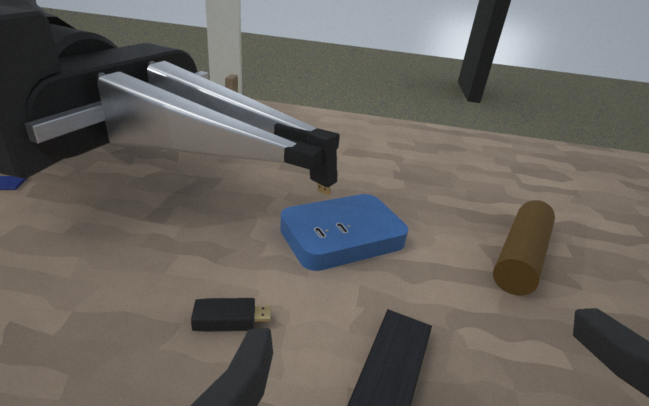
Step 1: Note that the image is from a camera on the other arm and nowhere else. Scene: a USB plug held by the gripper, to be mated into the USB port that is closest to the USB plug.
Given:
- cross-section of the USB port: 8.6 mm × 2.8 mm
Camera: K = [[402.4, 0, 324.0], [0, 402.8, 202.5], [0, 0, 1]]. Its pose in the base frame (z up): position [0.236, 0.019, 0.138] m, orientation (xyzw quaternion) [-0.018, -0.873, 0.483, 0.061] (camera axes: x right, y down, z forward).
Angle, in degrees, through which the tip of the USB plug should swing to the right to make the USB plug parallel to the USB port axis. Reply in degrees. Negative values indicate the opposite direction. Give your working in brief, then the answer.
Tip at (324,192)
30 mm back along its center line: (321,138)
If it were straight, that would be at (329,136)
The difference has a component of 8.1 px to the left
At about 2.15 px/mm, that's 8.1 / 2.15 = 3.8 mm
Its top leans asin(3.8 / 30) = 7° that way, so its tip points to the right
=> -7

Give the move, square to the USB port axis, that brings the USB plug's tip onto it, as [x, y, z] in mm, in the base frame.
[0.0, 0.1, 0.0]

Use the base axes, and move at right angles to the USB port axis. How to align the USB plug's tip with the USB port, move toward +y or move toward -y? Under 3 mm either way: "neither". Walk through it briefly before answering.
Move to the right ≈ 0.0 mm, along [-0.99, 0.14, 0.00]
Move away from the viewer ≈ -0.1 mm, along [-0.14, -0.99, 0.00]
y: 0.0 × 0.14 + -0.1 × -0.99 = 0.1 mm
=> neither

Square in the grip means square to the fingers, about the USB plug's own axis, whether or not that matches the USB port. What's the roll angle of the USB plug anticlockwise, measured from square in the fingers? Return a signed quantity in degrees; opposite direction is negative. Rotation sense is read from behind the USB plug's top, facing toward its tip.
-20

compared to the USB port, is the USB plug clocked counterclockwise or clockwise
counterclockwise

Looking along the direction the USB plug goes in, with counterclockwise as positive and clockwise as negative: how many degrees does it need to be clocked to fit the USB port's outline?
-20°

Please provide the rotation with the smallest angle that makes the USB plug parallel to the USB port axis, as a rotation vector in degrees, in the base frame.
[3, -8, 0]

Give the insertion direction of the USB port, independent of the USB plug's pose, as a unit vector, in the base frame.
[0.00, 0.00, -1.00]

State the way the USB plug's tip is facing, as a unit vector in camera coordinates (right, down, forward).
[0.04, 0.82, 0.58]

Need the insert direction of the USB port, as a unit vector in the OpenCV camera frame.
[-0.09, 0.85, 0.53]

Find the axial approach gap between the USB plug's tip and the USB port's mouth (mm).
25.1

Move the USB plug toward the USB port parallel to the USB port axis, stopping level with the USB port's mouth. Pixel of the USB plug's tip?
(320,232)
